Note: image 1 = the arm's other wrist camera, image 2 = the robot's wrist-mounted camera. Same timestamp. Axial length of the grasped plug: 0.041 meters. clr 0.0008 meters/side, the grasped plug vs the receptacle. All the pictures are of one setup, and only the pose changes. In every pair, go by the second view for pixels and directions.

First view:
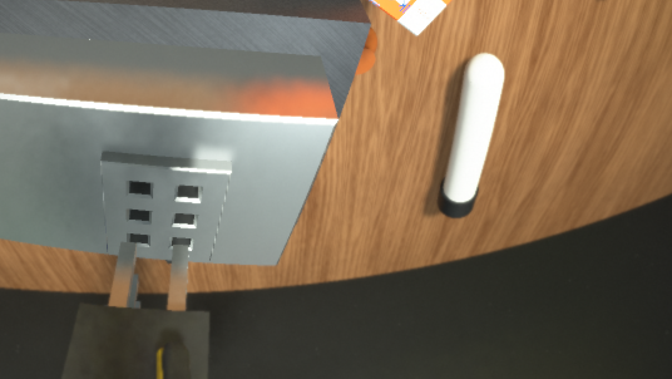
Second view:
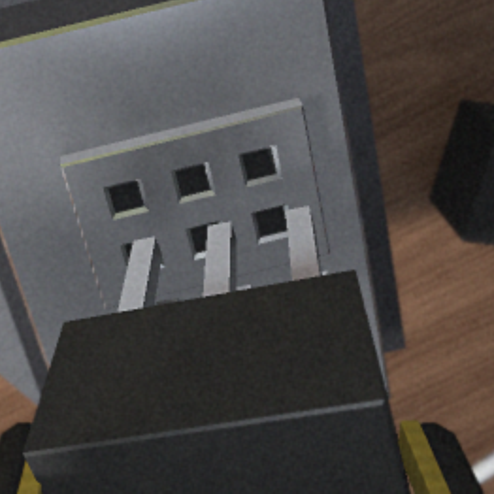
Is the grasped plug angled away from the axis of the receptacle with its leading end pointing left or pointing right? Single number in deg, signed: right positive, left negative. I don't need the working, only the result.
+10.4
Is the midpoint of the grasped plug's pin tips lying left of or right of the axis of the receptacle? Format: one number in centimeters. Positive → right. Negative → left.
+0.3
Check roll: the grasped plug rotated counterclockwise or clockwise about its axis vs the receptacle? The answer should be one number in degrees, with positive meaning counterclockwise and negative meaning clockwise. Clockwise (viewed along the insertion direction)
+3.8
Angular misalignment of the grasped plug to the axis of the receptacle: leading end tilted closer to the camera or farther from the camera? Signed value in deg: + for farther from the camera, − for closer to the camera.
-0.5
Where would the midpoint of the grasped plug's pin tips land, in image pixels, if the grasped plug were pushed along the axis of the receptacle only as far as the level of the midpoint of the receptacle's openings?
(217, 208)

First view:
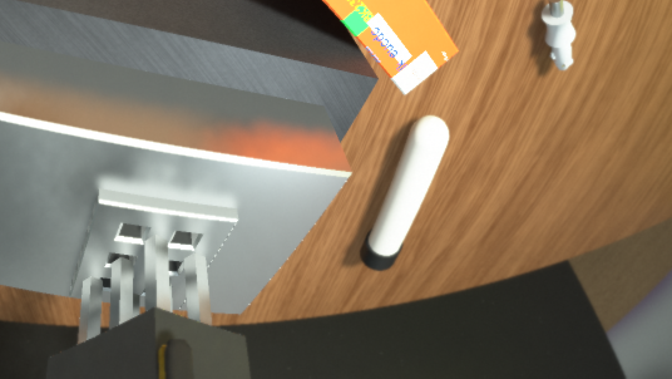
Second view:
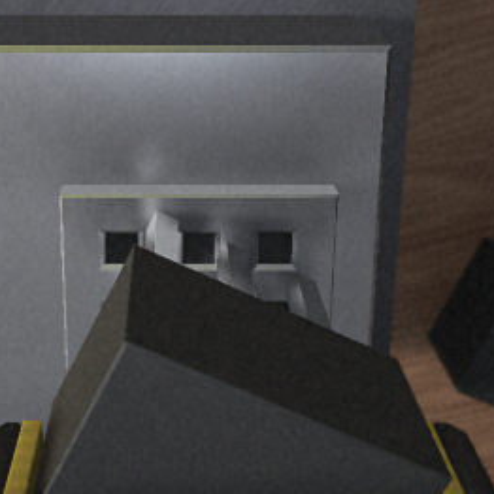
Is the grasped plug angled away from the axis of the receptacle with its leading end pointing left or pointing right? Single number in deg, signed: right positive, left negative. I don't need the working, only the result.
0.0
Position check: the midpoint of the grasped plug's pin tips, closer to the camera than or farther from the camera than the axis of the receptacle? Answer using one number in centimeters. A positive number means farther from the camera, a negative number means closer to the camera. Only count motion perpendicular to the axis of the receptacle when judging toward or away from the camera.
0.0
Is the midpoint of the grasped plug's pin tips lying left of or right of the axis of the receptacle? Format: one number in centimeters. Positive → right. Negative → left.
+0.3
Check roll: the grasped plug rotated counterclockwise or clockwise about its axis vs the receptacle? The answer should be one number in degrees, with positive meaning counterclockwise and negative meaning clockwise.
-25.8
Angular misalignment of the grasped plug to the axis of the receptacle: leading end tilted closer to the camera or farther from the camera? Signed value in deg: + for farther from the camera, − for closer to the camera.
0.0
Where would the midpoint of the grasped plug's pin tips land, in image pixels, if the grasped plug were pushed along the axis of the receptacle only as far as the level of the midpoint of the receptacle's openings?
(214, 286)

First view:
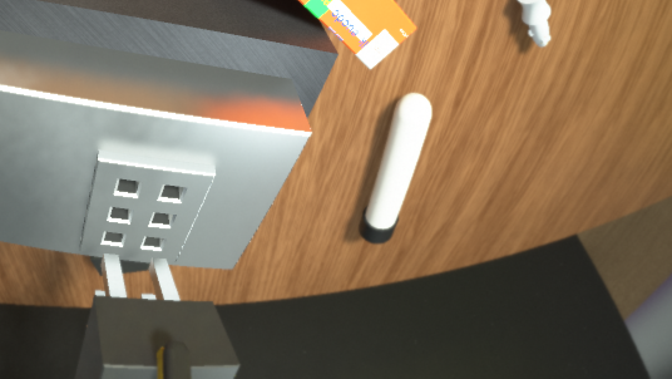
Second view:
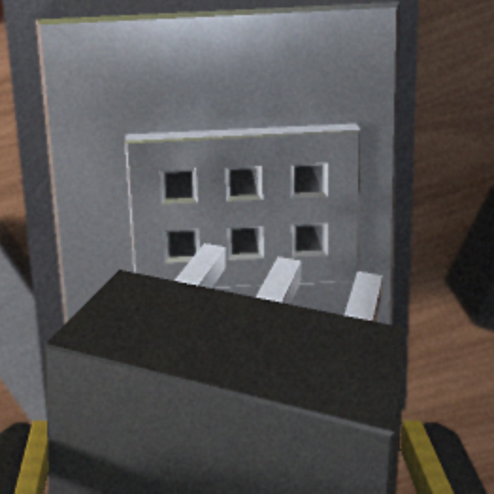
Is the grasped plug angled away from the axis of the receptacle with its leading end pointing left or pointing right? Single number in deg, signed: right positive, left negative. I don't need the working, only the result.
+19.9
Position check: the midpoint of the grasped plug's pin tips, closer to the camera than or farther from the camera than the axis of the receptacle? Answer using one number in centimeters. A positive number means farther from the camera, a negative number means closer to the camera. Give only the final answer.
+0.4
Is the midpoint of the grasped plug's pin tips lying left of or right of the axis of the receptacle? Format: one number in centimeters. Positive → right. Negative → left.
+0.3
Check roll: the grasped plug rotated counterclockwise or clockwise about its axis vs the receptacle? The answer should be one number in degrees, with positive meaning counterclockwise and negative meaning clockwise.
-2.8
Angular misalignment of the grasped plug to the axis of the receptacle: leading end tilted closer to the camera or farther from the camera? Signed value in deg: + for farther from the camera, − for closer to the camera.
+9.6
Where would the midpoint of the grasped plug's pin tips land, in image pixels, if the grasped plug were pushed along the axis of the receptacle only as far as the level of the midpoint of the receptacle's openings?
(267, 230)
